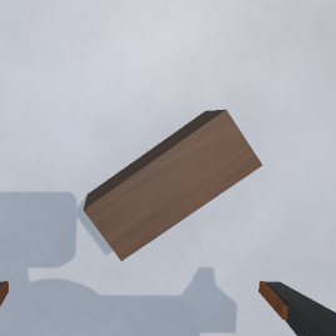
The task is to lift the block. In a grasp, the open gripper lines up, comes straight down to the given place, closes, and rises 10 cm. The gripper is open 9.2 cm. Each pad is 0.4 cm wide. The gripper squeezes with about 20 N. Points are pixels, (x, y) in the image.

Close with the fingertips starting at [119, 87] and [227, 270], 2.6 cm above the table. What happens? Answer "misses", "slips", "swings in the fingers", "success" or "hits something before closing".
success
